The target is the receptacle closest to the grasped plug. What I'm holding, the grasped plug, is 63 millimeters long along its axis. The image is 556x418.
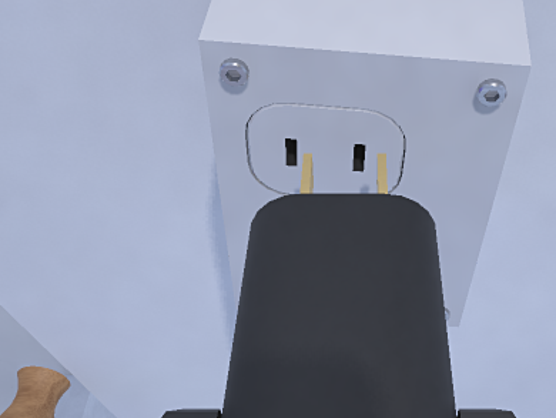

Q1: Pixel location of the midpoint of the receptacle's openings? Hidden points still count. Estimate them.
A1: x=325, y=155
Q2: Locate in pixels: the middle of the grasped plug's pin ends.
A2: x=344, y=166
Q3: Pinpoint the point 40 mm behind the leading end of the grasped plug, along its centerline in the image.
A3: x=341, y=345
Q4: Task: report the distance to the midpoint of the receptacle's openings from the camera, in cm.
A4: 14.1 cm
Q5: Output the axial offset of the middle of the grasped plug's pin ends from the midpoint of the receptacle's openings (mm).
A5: 8 mm
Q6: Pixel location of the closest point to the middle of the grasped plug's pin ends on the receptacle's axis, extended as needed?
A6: x=321, y=185
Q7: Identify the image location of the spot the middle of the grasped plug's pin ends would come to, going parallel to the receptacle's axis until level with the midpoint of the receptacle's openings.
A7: x=348, y=136
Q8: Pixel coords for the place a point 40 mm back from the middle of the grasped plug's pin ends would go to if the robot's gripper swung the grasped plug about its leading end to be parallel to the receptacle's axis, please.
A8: x=324, y=364
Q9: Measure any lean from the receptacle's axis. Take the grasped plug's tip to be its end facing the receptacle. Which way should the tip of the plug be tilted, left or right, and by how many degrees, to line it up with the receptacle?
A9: Right, 3 degrees
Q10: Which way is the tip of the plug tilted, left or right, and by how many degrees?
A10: Left, 3 degrees
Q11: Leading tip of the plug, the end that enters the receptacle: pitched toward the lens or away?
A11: Away
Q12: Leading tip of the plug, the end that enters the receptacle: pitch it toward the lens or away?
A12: Toward the lens
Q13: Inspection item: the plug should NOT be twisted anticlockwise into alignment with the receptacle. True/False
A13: True
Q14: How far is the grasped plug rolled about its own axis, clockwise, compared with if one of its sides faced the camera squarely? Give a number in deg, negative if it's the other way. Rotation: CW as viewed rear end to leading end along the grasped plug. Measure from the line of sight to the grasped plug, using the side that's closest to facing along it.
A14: -2
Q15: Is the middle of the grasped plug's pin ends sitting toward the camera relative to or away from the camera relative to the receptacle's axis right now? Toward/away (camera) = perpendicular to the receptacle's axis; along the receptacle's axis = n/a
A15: toward
